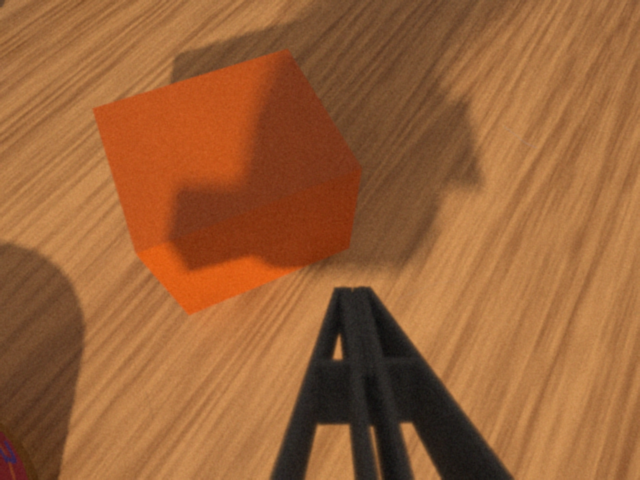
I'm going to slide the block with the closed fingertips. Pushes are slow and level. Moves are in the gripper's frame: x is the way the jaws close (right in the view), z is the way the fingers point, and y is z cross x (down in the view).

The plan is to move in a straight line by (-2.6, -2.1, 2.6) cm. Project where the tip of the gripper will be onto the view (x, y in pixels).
(256, 198)

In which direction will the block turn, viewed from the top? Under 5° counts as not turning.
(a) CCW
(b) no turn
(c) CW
b

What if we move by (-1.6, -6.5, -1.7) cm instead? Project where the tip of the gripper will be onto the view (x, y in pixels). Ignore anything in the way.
(272, 23)

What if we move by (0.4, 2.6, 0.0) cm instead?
(364, 387)

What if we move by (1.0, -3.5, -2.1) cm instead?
(420, 205)

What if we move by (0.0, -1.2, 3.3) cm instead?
(343, 220)

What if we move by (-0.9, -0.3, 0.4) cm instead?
(314, 291)

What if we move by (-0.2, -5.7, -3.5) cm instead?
(370, 79)
